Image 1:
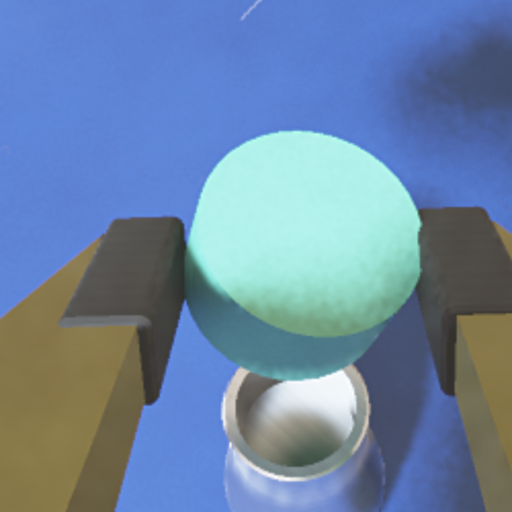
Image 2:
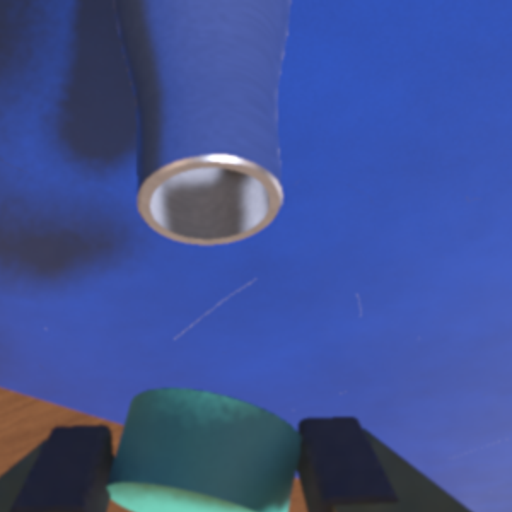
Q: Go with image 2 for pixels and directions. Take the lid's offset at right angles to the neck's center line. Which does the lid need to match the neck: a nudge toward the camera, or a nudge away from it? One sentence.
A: It needs a nudge toward the camera.

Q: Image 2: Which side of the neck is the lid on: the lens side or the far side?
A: the far side

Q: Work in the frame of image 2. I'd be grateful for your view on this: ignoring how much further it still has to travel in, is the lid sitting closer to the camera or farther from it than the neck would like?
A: farther

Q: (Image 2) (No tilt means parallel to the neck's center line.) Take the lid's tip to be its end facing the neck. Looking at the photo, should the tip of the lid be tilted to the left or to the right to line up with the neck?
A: To the left.
